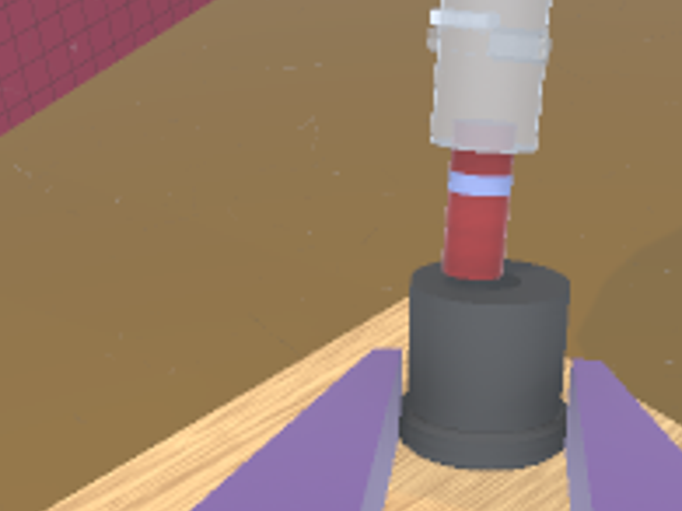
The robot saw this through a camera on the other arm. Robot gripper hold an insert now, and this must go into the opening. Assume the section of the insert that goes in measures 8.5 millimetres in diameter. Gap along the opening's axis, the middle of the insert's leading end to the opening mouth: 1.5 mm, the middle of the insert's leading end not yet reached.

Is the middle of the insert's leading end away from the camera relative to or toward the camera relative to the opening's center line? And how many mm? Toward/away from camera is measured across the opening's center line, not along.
2 mm toward
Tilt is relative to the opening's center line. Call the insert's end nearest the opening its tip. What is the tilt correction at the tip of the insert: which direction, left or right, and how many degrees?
Right, 2°
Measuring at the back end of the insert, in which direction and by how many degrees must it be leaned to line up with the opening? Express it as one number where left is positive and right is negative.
+2°
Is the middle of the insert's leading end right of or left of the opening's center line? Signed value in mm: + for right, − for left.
-3
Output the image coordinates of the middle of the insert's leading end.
(472, 273)
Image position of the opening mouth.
(490, 280)
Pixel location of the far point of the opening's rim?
(490, 271)
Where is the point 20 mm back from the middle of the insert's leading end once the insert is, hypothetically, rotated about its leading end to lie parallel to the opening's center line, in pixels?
(479, 126)
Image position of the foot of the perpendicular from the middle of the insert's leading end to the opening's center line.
(490, 269)
